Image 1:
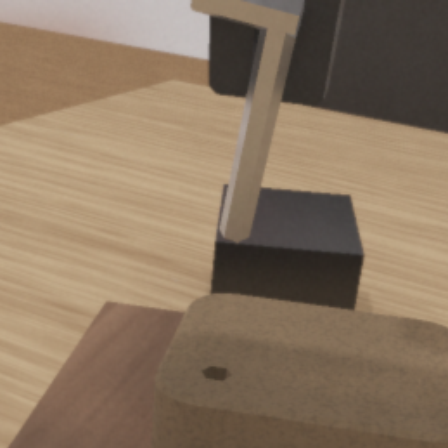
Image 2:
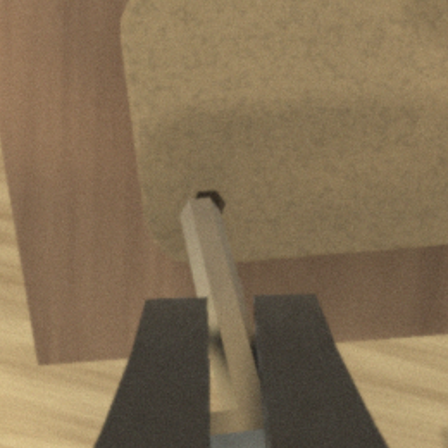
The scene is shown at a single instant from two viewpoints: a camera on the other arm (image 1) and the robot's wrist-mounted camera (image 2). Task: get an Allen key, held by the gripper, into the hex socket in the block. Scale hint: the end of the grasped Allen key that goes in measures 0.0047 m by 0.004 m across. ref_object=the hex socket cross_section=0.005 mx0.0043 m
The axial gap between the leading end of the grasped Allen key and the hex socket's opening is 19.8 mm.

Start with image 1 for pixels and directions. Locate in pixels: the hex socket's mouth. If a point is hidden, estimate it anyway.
(216, 373)

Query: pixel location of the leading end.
(233, 234)

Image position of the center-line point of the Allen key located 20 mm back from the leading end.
(261, 108)

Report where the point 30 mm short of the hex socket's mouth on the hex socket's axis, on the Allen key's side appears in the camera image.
(235, 180)

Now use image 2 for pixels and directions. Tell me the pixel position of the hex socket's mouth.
(208, 205)

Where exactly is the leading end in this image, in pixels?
(199, 211)

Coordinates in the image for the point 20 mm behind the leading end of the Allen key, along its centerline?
(229, 332)

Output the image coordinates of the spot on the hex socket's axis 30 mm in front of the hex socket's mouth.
(208, 312)

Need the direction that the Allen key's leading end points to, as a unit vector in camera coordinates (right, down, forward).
[-0.10, -0.43, 0.90]

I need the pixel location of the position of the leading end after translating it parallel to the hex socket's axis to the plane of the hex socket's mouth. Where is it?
(201, 155)

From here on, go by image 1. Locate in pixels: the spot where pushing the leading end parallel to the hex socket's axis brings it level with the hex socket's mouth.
(222, 352)

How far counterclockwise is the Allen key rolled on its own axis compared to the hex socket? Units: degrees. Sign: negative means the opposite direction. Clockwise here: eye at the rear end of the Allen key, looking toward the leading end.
-3

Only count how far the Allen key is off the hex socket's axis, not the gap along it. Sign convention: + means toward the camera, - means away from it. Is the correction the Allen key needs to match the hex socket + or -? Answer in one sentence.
The correction is +.

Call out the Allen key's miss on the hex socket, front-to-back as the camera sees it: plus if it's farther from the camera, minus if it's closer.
+7.4 mm

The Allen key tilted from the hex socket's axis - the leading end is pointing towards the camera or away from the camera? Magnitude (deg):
Away, 14°

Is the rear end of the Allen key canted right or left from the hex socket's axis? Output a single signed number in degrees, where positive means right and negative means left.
6

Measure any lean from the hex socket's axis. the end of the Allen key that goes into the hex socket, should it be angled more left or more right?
right
